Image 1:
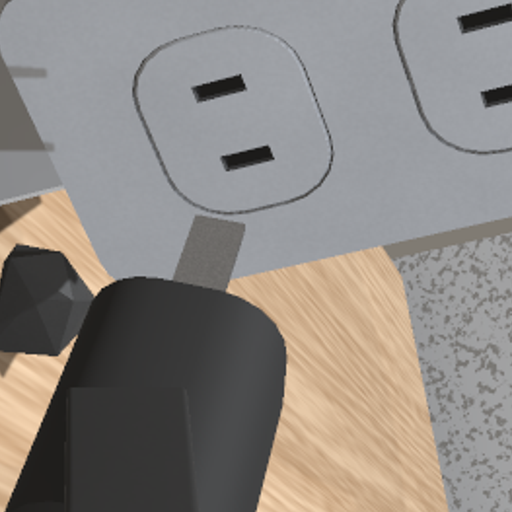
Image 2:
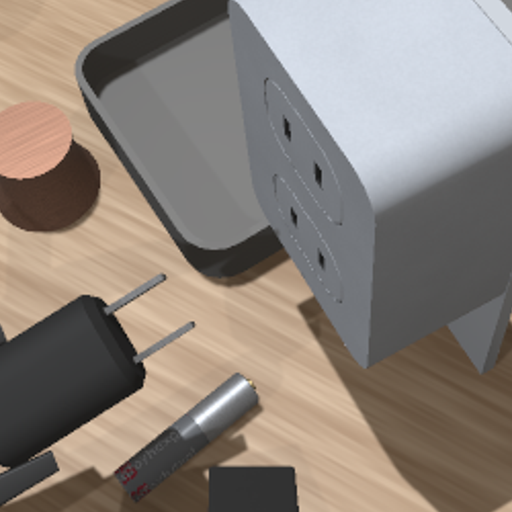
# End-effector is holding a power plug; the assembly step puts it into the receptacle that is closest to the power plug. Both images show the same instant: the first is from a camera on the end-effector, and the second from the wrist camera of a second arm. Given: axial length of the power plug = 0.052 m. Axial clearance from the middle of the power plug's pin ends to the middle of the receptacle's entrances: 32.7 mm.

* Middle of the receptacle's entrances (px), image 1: (233, 123)
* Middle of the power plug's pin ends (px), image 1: (218, 259)
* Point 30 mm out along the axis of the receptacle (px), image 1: (223, 252)
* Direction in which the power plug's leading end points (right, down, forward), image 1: [0.28, -0.54, 0.79]
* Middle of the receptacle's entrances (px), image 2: (307, 238)
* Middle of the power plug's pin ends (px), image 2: (179, 299)
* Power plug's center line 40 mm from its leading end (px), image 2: (29, 394)
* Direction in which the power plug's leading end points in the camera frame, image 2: [0.85, -0.53, 0.03]
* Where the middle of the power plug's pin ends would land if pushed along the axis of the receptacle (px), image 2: (304, 234)
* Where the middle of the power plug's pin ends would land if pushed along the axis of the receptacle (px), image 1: (230, 117)

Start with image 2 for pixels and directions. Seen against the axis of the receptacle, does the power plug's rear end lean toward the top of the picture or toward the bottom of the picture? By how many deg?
Down, 4.9°

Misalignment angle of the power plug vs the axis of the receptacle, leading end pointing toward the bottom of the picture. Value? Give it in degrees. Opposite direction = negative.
-4.9

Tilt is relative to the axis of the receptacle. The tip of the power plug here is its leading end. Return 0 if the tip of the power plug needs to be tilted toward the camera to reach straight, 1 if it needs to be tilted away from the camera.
1

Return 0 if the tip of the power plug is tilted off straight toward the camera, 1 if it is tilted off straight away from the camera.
0

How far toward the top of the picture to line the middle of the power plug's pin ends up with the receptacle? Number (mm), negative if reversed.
-1.1

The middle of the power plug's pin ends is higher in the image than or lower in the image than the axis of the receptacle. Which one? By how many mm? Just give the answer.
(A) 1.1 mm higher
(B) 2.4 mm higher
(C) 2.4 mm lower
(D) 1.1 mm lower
A

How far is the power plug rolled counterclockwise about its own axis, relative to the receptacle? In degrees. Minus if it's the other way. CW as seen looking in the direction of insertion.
-21.9

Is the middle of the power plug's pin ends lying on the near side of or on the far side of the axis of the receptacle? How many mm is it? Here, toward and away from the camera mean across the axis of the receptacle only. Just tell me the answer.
Far side, 0.5 mm

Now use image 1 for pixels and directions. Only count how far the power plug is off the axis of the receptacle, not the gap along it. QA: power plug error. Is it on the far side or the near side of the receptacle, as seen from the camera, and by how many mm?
Near side, 1.1 mm

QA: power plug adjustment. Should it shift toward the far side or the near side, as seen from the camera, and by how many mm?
Far side, 1.1 mm

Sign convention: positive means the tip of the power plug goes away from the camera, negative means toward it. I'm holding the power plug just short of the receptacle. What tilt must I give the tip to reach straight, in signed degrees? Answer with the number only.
4.7

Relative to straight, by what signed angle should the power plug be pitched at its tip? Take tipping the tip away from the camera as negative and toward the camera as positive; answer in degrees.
-4.7°
